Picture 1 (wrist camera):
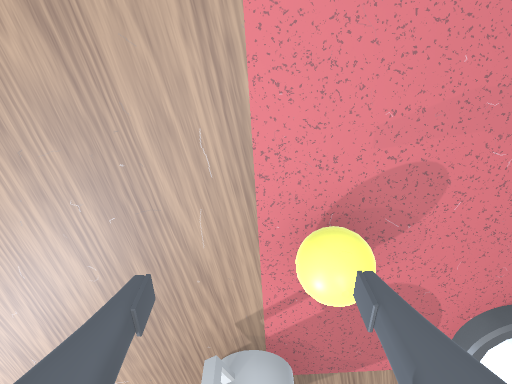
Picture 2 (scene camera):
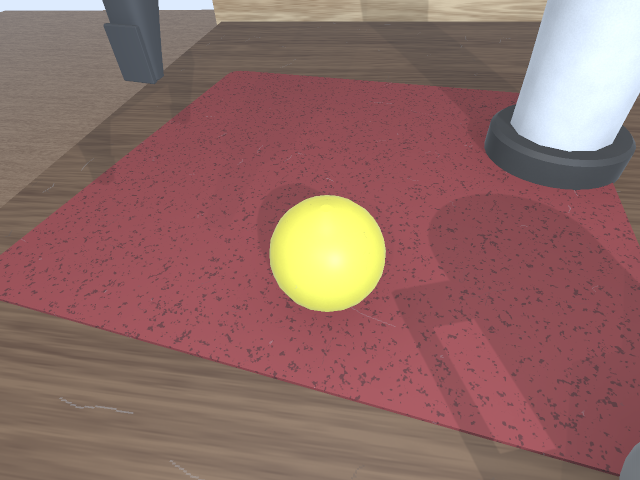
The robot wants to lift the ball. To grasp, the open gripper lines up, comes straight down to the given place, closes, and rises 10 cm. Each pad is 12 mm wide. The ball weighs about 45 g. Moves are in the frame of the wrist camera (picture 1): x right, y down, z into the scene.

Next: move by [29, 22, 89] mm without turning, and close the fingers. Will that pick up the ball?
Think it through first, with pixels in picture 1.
Open fingertips: [243, 277] and [354, 275]
Their height above the table: 33 mm
Way in: a finger hits the ball at [363, 289].
Answer: No.

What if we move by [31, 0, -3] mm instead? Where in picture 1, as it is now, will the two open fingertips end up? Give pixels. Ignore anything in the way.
[239, 289] and [446, 285]

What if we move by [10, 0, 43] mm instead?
[202, 259] and [347, 257]

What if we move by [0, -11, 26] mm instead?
[173, 243] and [336, 240]

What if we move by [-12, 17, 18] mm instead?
[138, 313] and [311, 310]
